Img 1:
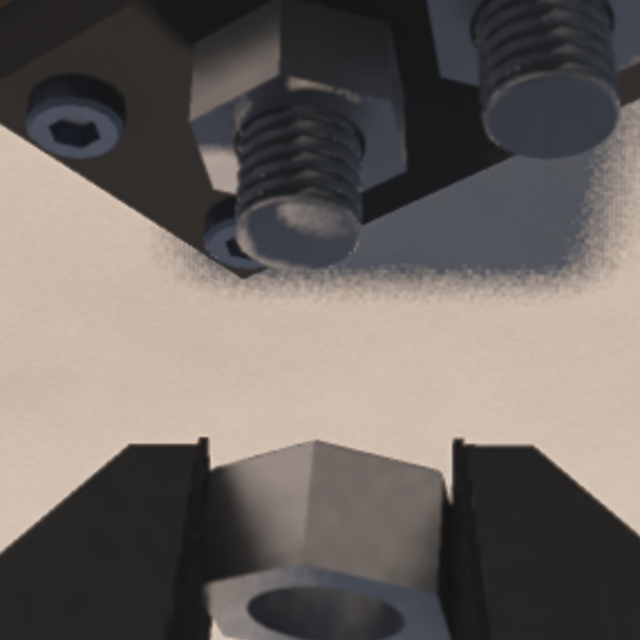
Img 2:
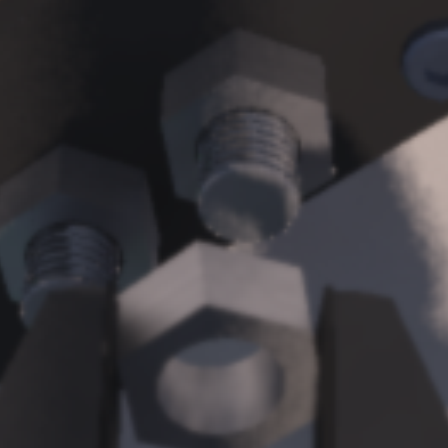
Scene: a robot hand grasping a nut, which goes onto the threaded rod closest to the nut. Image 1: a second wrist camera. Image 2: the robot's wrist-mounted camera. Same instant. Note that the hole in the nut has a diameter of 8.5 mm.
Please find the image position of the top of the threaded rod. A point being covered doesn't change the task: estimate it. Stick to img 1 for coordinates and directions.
[298, 238]
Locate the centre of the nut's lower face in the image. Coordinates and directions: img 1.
[336, 494]
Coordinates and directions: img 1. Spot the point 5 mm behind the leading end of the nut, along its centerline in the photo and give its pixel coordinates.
[328, 582]
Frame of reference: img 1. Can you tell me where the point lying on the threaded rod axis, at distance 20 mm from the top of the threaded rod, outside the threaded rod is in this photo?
[292, 552]
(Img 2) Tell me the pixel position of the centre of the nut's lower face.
[214, 321]
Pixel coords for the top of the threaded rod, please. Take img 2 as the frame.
[247, 206]
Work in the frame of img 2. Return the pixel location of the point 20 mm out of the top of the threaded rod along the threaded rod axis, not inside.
[247, 390]
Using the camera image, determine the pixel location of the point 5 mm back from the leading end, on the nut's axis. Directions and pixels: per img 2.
[219, 369]
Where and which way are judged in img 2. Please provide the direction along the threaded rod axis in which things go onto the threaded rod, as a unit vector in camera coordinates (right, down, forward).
[0.06, -0.69, 0.73]
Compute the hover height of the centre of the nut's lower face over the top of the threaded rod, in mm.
15.6 mm
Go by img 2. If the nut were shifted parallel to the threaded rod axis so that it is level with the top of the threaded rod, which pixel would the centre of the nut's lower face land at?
[217, 182]
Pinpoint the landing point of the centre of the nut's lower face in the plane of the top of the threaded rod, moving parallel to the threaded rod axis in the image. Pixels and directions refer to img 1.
[336, 259]
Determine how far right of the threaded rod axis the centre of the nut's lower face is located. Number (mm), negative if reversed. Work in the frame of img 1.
+2.4
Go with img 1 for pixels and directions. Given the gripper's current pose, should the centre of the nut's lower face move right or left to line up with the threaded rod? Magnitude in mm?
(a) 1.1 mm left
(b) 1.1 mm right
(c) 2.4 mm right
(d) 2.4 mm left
d
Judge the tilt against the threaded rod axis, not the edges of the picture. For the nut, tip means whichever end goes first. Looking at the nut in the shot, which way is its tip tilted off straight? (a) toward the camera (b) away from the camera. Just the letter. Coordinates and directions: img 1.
a
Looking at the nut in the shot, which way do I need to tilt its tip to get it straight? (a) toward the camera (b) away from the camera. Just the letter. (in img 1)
b
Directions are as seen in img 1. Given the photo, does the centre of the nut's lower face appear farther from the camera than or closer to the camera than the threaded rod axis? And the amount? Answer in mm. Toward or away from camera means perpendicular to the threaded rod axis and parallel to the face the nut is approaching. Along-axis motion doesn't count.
Farther, 2.3 mm
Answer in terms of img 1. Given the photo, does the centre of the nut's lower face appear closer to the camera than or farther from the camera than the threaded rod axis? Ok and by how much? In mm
Farther, 2.3 mm
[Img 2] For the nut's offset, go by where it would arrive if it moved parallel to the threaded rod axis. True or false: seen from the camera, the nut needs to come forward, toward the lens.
False
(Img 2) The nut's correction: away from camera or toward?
Away from the camera.
